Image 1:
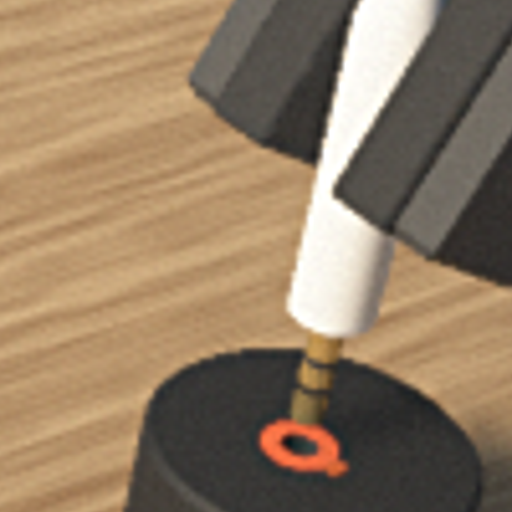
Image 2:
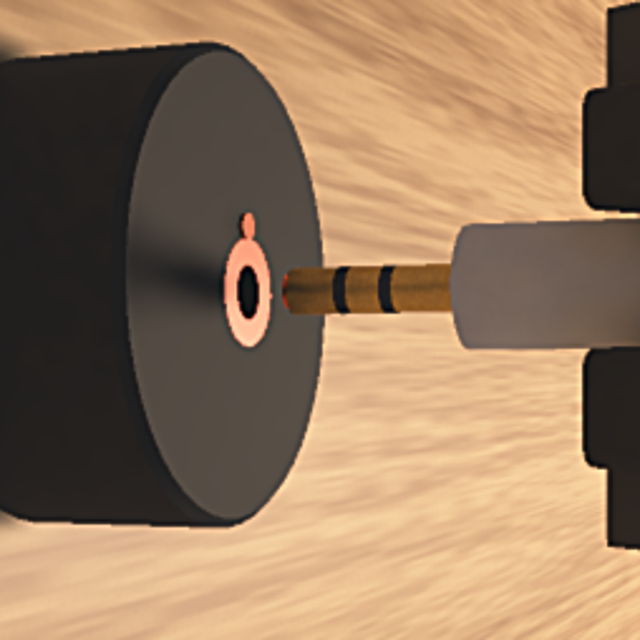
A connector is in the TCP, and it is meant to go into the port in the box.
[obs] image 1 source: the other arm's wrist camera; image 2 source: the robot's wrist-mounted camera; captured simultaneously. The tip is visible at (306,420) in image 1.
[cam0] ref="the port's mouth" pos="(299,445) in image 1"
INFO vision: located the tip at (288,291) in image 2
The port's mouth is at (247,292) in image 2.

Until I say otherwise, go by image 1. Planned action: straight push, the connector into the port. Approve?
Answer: Yes. It's lined up and straight, so slide it straight in.
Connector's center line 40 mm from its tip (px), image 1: (386,90)
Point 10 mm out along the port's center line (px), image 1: (318,368)
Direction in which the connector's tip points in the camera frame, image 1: [-0.06, 0.80, 0.59]
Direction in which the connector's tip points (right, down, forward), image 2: [-0.93, 0.00, 0.37]
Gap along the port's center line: 3 mm
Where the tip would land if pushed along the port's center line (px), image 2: (247,292)
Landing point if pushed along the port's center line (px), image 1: (300,445)
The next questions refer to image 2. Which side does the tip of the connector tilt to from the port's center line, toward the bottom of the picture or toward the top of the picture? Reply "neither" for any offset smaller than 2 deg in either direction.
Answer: neither
